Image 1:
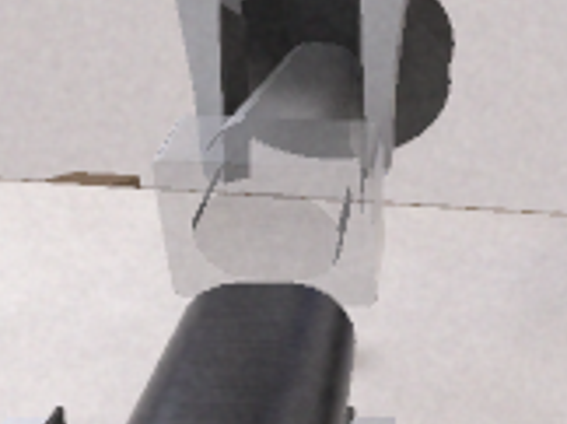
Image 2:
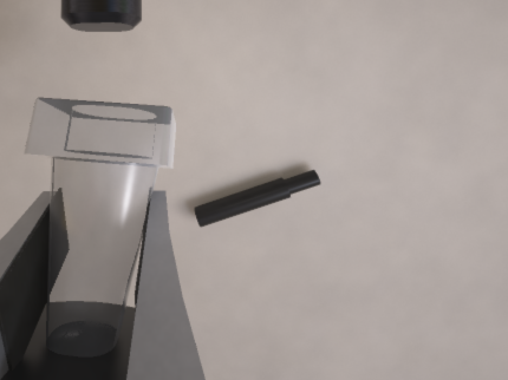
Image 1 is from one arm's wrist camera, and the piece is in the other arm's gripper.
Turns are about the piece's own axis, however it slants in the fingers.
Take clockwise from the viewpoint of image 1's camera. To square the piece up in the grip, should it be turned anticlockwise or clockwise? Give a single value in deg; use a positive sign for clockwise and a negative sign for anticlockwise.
-2.0
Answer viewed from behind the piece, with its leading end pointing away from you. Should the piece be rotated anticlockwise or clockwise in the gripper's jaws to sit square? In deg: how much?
clockwise, 2.0°
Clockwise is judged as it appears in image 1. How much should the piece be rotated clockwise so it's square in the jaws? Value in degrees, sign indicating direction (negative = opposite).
-2.0
